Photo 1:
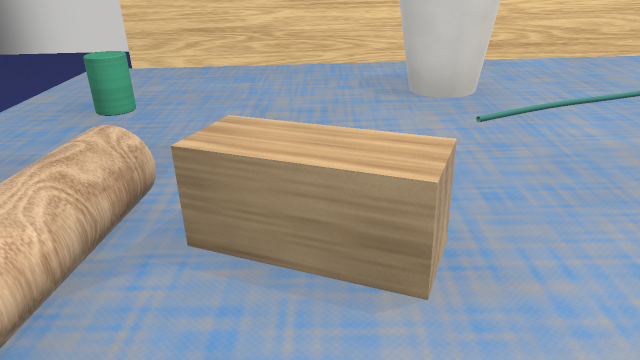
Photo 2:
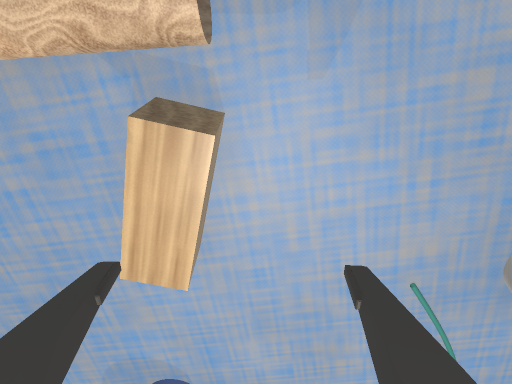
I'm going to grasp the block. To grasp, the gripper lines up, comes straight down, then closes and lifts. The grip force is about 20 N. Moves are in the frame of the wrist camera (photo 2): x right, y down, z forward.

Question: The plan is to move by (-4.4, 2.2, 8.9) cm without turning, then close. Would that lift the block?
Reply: No.

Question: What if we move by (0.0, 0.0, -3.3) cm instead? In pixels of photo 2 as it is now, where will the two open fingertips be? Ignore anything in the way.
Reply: (68, 293) and (378, 299)

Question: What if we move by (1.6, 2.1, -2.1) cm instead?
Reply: (145, 351) and (417, 356)

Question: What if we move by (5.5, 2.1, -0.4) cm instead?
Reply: (273, 326) and (505, 330)

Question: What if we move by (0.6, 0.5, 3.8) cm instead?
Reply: (166, 258) and (335, 261)

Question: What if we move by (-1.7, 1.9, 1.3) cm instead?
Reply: (92, 306) and (292, 309)

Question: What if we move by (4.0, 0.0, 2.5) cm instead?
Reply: (235, 252) and (421, 255)

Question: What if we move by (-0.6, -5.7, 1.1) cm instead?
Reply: (117, 115) and (320, 116)
